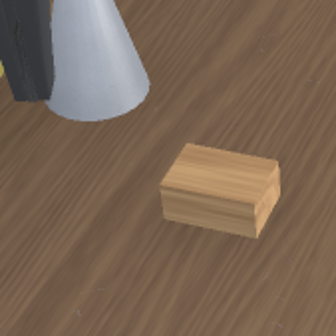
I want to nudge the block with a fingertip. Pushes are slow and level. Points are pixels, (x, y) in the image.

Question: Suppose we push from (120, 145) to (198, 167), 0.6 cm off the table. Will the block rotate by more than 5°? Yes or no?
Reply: Yes
